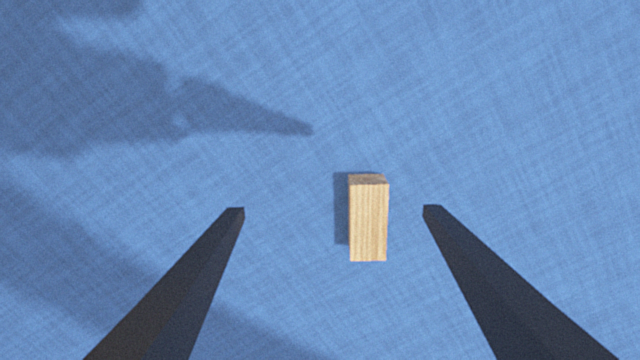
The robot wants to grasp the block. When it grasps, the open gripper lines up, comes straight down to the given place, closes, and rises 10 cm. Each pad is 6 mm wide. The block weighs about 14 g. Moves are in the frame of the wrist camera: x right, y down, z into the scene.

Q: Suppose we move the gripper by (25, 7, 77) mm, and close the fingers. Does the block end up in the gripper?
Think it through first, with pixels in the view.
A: Open fingertips: (314, 211) and (425, 209)
Their height above the table: 22 mm
Way in: clear.
Between the pads: nothing. They close 2 mm short of it.
Answer: No
